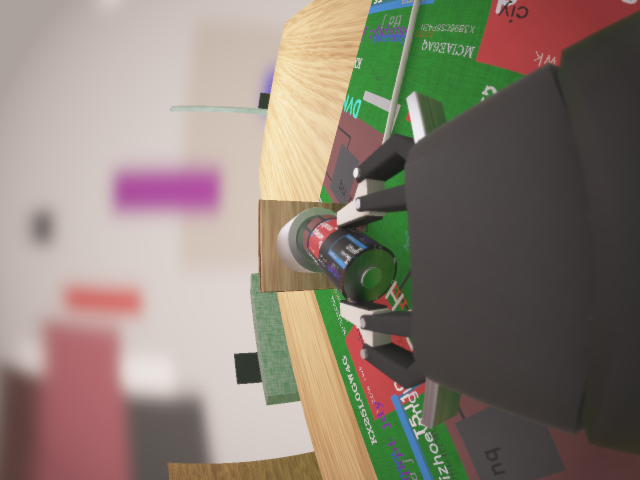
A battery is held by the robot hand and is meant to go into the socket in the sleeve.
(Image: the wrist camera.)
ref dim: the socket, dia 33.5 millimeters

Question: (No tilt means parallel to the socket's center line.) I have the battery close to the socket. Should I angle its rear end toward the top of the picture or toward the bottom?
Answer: Top
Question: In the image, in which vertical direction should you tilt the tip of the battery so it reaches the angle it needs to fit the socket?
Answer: Down
